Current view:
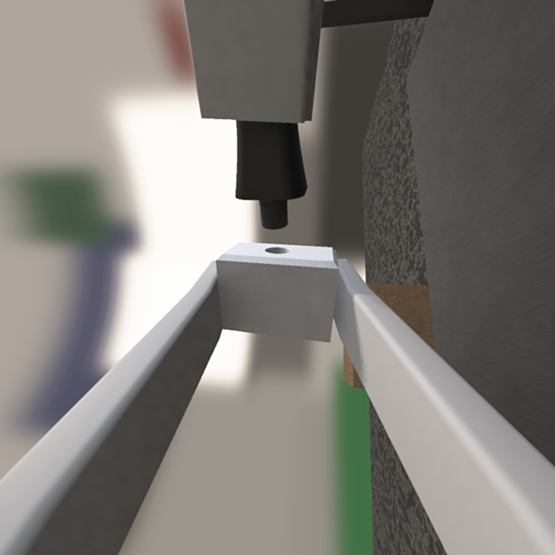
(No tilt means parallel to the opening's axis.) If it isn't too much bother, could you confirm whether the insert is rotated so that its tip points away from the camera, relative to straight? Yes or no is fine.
Yes
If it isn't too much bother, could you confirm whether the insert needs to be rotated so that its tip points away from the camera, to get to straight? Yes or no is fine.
No
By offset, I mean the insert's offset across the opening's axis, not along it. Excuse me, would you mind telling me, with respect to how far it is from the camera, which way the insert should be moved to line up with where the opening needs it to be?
Farther from the camera
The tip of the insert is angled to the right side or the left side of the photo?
It is angled to the right side.
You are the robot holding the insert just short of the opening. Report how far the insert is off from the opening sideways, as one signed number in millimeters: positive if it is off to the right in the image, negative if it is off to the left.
-1.1 mm
